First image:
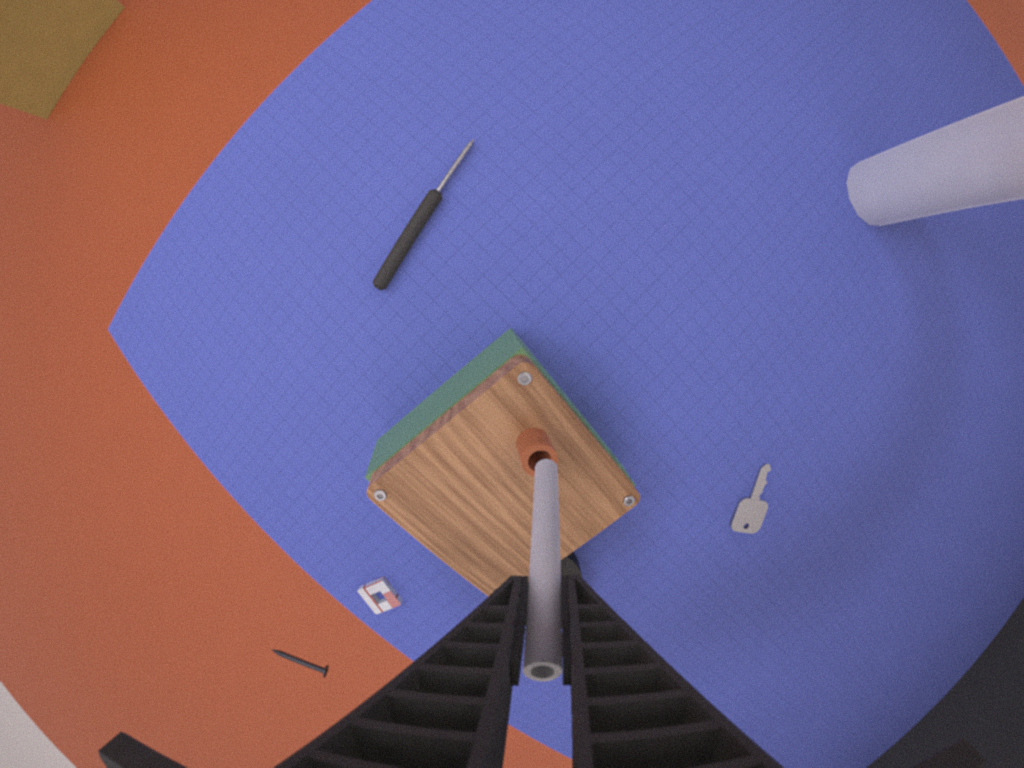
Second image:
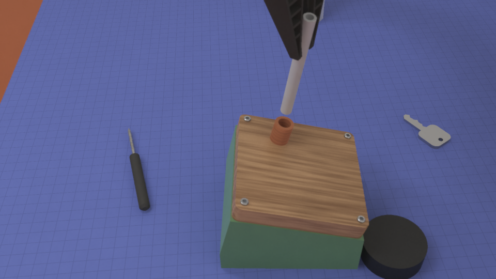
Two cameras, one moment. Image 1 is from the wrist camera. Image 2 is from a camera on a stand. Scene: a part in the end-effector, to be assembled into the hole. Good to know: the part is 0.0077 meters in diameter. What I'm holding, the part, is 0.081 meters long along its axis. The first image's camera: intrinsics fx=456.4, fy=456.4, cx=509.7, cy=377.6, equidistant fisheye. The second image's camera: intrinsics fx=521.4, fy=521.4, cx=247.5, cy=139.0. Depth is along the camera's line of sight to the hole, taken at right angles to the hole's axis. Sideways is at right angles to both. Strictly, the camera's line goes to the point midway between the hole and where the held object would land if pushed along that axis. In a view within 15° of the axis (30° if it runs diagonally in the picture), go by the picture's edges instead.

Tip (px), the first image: (546, 468)
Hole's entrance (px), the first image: (539, 461)
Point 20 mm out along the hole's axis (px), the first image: (551, 489)
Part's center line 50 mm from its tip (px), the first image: (545, 569)
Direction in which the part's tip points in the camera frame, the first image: [0.07, -0.33, 0.94]
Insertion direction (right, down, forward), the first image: [-0.12, -0.30, 0.95]
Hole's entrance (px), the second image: (284, 123)
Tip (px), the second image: (286, 110)
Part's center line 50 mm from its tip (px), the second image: (299, 57)
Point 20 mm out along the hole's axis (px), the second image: (292, 101)
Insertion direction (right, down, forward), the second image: [-0.21, 0.69, 0.69]
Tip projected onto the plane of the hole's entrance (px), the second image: (282, 120)
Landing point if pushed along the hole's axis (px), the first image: (540, 455)

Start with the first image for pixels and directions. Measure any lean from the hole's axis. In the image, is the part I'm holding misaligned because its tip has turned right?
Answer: Yes

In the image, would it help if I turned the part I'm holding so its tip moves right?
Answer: No

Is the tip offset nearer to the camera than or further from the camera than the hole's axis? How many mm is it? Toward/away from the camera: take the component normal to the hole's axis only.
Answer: Nearer, 2.1 mm
